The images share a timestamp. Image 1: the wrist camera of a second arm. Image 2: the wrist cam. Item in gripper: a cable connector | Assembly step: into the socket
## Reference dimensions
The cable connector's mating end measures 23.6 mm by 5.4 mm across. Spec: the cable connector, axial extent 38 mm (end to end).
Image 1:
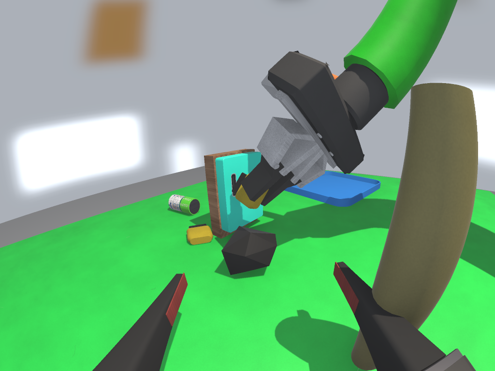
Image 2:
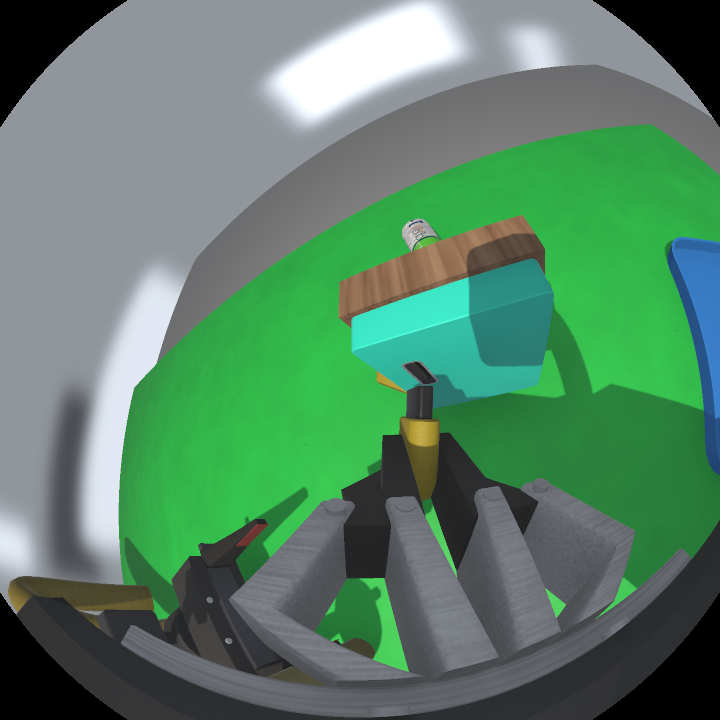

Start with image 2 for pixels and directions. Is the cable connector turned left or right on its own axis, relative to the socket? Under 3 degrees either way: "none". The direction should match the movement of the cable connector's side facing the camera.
Right

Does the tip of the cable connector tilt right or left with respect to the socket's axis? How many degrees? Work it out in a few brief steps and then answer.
Tip at (418, 388)
30 mm back along its center line: (415, 469)
If it were straight, that would be at (425, 471)
The difference has a component of 10.8 px left
At about 2.85 px/mm, that's 10.8 / 2.85 = 3.8 mm
Its rear end leans asin(3.8 / 30) = 7° that way, so its tip points right
Answer: 7 degrees right

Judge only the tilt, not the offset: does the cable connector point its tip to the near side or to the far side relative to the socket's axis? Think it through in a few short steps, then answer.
If it were straight, the cable connector would be seen about 71° from end-on
It's seen about 86° from end-on
Its rear end leans 86 - 71 = 15° to the far side, so its tip points to the near side
Answer: Near side

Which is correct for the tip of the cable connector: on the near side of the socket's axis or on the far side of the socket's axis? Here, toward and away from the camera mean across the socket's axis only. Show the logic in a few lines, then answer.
Image 2: tip at (418, 388), socket at (421, 374)
Image 1: tip at (238, 182), socket at (234, 185)
Let g be the gap along the axis, d the offset away from image 2's camera, and s the offset to the right in image 2
s ≈ -1.7 mm
In image 2 it looks 5.0 mm out along the axis: 0.93 g + 0.38 d = 5.0
In image 1 it looks -3.5 mm across the axis (down is positive): 1.0 d - 0.07 s = -3.5
Solving: g = 6.9 mm, d = -3.6 mm
Answer: Near side

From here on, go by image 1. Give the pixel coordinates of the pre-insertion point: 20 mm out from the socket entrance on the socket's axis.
(247, 187)

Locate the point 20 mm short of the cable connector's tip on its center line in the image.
(249, 189)

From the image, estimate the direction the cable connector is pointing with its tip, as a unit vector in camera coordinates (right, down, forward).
[-0.59, -0.36, 0.72]

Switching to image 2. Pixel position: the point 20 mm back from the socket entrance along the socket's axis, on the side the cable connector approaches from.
(426, 425)

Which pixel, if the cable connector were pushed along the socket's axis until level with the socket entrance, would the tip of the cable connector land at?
(416, 371)

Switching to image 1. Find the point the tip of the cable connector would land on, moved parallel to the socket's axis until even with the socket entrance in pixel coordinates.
(233, 181)

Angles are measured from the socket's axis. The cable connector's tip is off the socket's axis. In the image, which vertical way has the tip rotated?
Up

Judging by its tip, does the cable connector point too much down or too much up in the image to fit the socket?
up

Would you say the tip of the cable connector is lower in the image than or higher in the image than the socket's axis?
Higher
